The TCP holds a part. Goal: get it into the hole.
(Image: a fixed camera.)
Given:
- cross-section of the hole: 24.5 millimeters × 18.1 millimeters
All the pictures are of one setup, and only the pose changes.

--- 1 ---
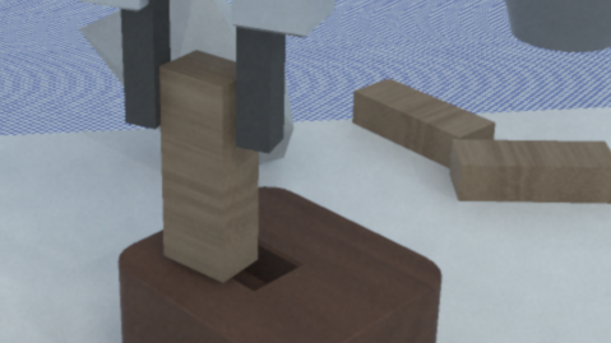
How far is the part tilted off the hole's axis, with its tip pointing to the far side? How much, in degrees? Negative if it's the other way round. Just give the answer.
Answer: -0.3
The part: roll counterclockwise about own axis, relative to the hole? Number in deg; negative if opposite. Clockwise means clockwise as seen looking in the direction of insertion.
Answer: 7.5
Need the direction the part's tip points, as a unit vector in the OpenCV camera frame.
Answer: [0.03, 0.92, 0.40]

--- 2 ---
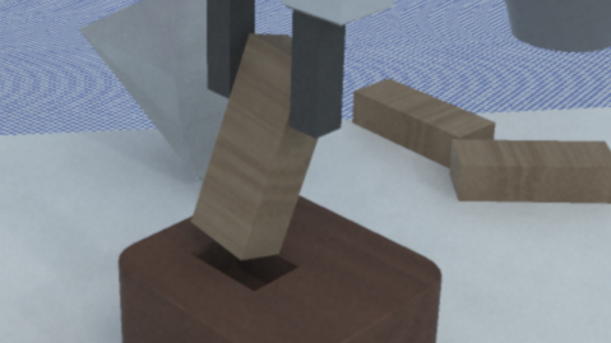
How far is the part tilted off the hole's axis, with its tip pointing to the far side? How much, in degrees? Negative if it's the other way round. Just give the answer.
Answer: -6.5
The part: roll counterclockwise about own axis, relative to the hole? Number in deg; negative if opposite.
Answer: -1.6
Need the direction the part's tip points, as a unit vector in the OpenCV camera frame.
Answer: [-0.26, 0.91, 0.31]

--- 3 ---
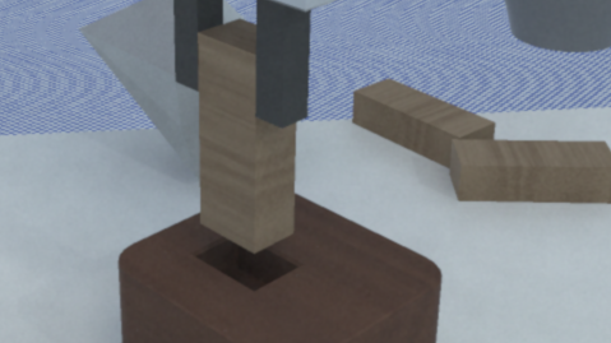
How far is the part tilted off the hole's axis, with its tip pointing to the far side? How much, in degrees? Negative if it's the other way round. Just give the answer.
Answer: 0.0
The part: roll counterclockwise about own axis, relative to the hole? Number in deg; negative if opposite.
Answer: 0.0
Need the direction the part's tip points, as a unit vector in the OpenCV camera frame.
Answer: [0.03, 0.91, 0.40]

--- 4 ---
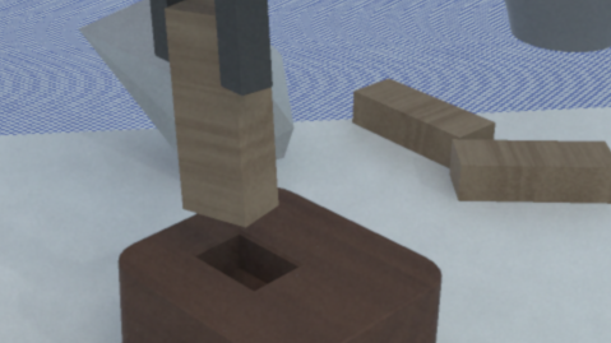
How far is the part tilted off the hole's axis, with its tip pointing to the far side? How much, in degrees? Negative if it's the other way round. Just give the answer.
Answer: -3.9
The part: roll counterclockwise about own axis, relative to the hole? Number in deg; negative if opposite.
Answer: 9.5
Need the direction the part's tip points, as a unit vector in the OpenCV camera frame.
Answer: [0.09, 0.94, 0.34]

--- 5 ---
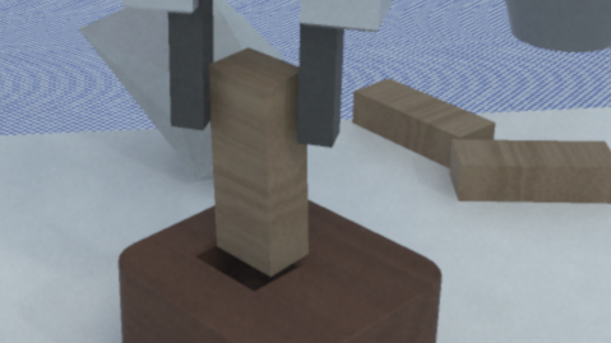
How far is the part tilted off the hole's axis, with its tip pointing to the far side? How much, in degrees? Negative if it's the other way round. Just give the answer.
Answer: 2.3
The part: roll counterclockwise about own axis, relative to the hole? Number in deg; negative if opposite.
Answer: 0.0
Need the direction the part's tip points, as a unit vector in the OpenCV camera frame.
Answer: [0.07, 0.90, 0.44]

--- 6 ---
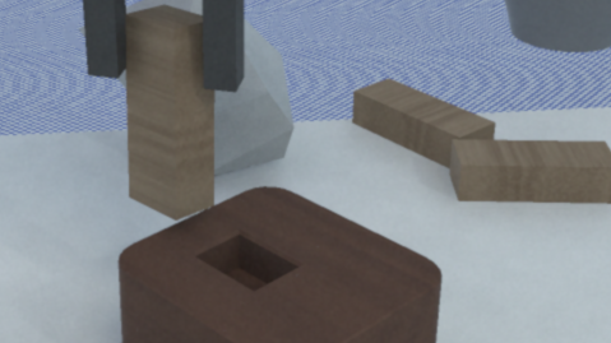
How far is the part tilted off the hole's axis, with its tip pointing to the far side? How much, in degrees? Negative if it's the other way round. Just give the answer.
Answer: -4.5
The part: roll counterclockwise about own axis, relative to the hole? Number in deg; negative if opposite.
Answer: 0.2
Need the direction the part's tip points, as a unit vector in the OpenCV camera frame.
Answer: [0.02, 0.94, 0.33]

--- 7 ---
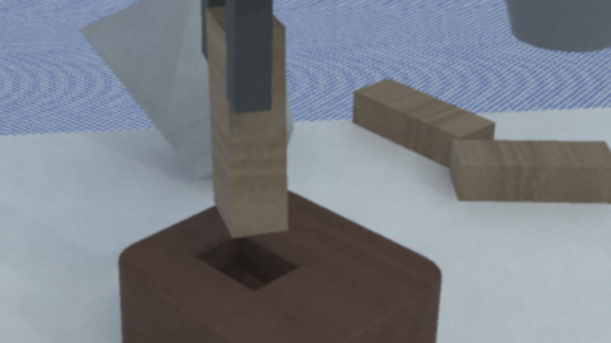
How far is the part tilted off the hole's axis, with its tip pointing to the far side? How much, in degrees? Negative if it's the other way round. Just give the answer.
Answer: -1.5
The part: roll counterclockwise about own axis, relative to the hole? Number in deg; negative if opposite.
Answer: -29.3
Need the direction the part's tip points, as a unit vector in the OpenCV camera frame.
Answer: [0.05, 0.92, 0.38]
